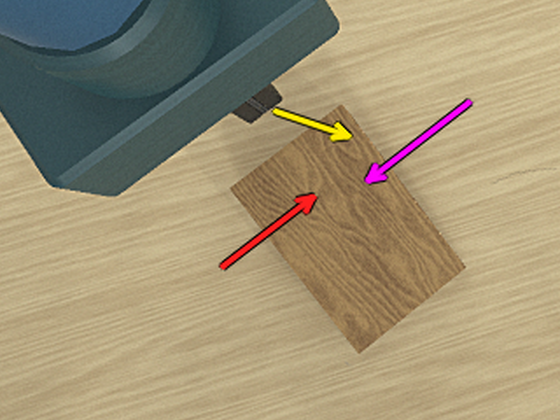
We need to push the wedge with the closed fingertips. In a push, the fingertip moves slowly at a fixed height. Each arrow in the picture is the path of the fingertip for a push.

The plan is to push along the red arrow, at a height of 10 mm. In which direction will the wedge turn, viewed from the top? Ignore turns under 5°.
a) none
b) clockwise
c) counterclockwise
b
